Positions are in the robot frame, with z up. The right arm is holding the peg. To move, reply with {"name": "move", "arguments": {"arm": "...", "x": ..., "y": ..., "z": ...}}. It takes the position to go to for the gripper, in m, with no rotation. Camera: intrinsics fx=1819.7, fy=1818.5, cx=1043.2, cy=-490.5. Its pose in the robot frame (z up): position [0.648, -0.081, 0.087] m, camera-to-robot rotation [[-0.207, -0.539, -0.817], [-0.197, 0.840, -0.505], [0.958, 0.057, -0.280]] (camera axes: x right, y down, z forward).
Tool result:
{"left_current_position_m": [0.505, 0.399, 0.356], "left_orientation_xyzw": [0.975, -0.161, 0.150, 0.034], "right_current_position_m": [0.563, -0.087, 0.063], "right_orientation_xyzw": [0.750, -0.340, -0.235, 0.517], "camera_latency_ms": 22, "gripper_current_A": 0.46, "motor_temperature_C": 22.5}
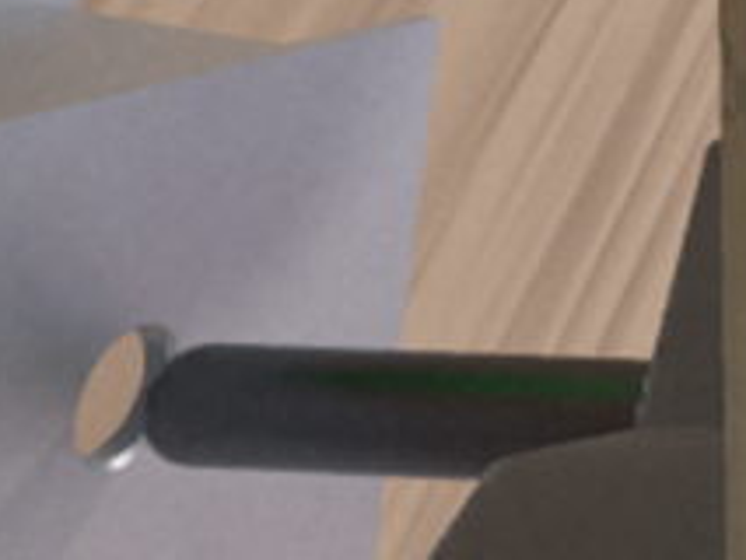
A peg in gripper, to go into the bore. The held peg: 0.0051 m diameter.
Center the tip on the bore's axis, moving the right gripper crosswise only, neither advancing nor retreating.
{"name": "move", "arguments": {"arm": "right", "x": 0.563, "y": -0.087, "z": 0.063}}
